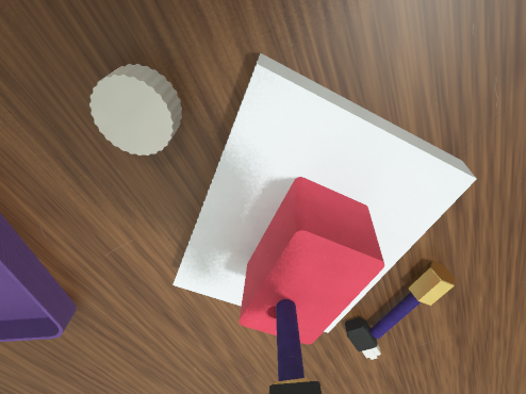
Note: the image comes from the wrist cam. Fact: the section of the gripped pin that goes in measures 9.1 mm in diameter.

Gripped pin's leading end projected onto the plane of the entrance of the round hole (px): (285,305)
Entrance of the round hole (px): (276,313)
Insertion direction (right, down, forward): [0.02, -0.67, 0.75]
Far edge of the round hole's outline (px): (276,319)
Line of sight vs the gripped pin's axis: 36°
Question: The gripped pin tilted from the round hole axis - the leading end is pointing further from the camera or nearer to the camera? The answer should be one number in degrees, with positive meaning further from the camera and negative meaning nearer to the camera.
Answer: 15
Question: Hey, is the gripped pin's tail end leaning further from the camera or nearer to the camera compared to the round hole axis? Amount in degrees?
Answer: 15° nearer
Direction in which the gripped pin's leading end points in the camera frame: [-0.05, -0.45, 0.89]
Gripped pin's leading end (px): (285,307)
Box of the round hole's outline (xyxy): [266, 307, 286, 319]
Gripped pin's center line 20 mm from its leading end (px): (288,337)
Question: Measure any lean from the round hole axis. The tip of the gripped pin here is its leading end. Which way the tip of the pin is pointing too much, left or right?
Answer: It points too much to the left.
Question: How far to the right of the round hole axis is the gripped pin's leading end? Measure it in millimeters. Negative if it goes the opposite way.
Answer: 4.1
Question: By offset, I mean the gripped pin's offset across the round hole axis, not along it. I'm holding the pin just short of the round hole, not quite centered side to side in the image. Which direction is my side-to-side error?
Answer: Rightward.
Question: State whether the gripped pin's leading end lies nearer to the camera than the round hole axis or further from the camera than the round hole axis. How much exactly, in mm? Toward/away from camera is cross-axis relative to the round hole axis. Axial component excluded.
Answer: 6.2 mm nearer
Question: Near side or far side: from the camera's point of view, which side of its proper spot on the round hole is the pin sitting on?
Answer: Near side
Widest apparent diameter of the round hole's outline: 20 px
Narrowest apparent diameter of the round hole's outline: 13 px
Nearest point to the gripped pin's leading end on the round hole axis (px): (276,315)
